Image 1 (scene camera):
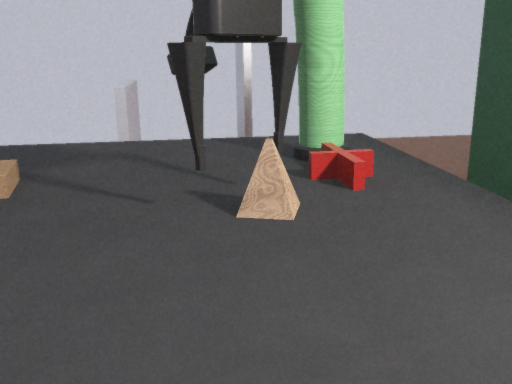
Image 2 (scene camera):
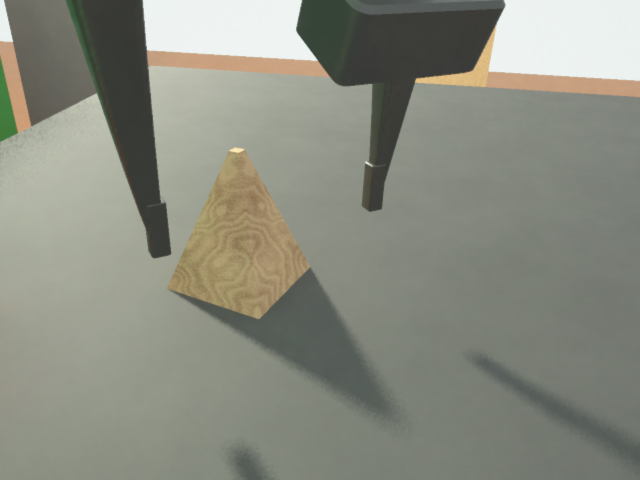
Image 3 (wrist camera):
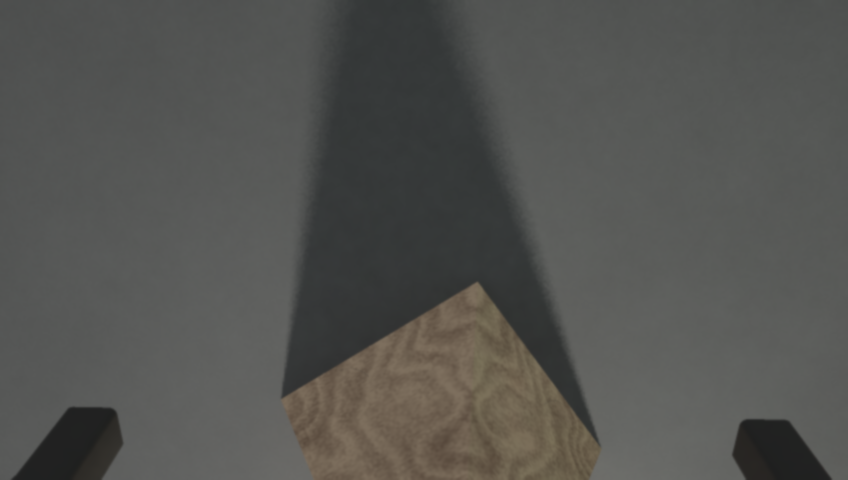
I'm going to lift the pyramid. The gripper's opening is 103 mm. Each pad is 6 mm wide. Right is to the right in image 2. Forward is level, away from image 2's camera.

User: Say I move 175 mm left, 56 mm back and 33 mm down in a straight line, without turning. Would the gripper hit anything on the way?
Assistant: Yes
